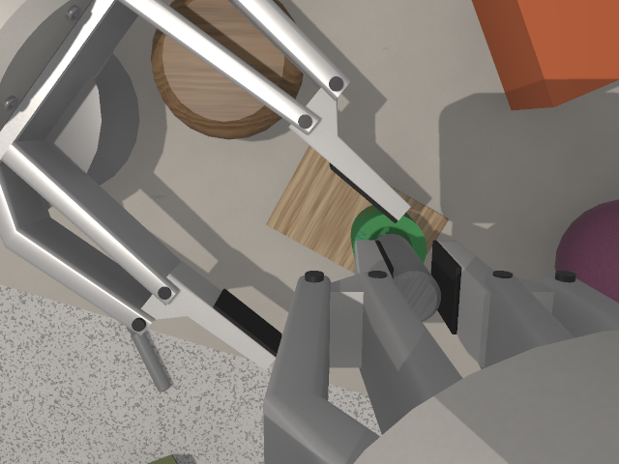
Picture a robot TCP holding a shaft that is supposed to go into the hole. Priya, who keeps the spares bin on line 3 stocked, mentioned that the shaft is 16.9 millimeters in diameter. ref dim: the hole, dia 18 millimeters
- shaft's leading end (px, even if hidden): (389, 254)
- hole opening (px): (389, 249)
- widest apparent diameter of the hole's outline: 46 px
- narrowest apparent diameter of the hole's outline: 44 px
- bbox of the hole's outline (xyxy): [367, 227, 412, 271]
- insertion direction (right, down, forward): [0.04, -0.19, 0.98]
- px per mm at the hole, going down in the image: 2.5

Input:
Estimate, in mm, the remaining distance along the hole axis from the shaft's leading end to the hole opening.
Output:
Can't tell exactly when looking along the axis: probably 3 to 26 mm. A side view would help.
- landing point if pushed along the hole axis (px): (387, 249)

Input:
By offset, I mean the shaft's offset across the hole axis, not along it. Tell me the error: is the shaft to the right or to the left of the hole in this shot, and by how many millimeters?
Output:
To the left, 1 millimeter

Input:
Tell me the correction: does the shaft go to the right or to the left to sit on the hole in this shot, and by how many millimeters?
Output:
To the right, 1 millimeter

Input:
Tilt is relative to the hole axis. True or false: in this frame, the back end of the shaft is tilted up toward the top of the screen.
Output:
False

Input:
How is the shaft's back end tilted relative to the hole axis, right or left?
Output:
right

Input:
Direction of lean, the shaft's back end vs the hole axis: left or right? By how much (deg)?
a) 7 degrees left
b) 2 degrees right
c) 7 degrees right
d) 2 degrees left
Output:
b
